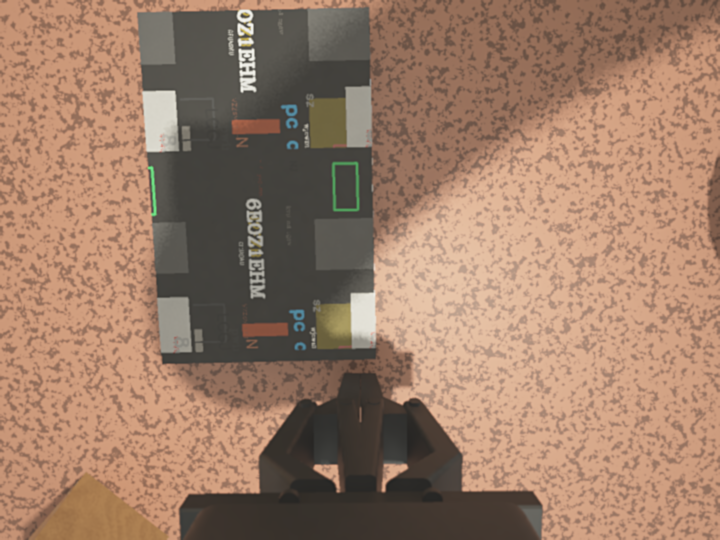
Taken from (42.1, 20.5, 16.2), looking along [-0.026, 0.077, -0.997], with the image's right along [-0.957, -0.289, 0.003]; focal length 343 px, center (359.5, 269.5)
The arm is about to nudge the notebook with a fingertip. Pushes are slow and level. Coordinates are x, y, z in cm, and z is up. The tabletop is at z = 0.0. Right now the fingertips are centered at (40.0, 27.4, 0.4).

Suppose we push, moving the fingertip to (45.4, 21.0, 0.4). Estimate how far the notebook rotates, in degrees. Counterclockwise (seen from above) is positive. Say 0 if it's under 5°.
0

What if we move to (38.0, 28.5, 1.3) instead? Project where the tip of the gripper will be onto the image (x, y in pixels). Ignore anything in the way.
(395, 436)

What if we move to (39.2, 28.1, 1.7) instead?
(373, 425)
